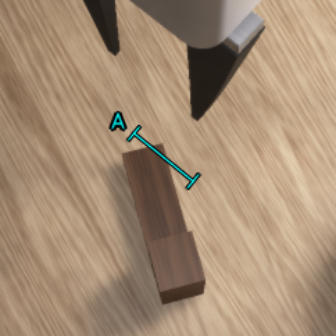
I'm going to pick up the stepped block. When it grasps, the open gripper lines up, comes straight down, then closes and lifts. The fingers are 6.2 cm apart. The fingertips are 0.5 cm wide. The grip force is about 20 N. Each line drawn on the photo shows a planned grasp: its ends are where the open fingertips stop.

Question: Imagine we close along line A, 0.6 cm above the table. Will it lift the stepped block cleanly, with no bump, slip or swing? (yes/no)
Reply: no
